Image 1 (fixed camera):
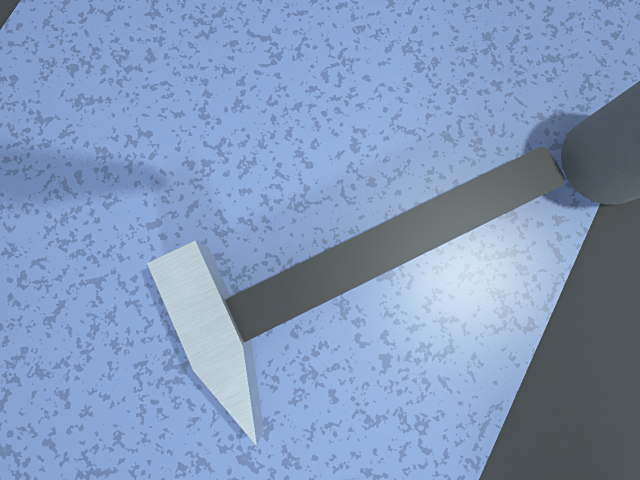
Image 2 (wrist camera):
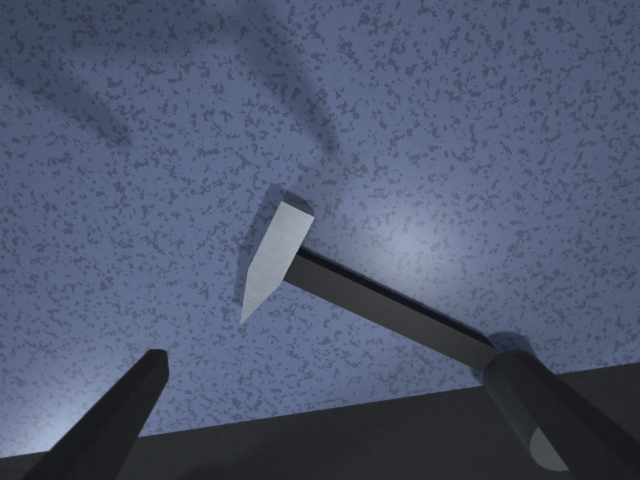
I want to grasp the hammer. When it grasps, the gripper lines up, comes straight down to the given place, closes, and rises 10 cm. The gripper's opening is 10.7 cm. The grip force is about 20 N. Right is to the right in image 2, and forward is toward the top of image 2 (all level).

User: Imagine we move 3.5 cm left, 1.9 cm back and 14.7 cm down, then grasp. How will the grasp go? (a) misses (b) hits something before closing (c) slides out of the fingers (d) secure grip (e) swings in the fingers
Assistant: d

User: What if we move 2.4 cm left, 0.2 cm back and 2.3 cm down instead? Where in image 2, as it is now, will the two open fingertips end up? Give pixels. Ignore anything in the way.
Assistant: (127, 332) and (413, 335)

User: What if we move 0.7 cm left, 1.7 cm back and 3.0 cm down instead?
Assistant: (183, 354) and (448, 357)
